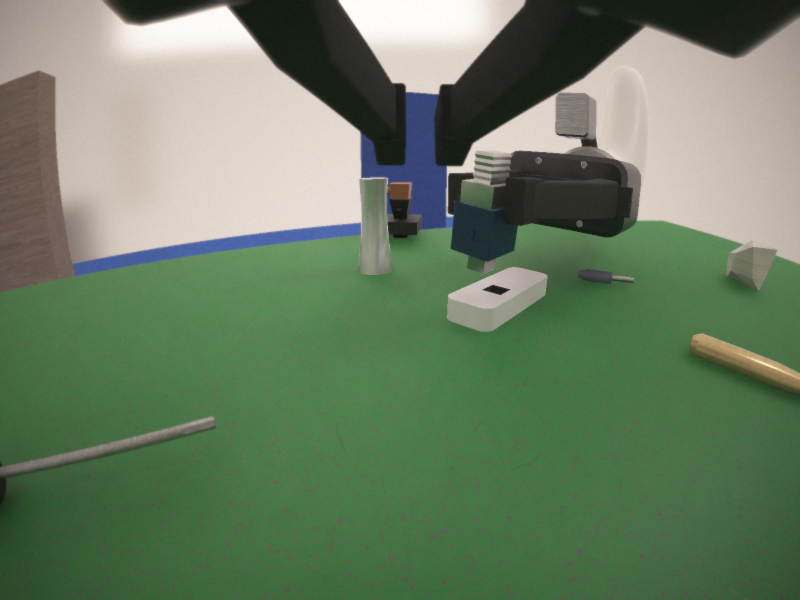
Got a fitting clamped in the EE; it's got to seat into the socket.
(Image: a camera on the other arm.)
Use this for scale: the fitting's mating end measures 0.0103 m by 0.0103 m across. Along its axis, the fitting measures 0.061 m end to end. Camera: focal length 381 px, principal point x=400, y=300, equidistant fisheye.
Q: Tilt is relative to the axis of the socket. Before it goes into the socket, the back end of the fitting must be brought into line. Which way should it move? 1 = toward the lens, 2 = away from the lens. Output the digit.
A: 2
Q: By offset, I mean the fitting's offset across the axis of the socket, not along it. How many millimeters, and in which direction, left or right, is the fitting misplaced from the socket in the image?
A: 9.3 mm, left
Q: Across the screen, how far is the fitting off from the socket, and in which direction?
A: 9.3 mm to the left
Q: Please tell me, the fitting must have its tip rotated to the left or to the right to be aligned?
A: To the right.
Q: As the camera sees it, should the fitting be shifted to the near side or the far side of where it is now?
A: the far side
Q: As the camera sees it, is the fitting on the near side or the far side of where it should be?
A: the near side
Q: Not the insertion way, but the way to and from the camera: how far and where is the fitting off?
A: 5.0 mm too close to the camera
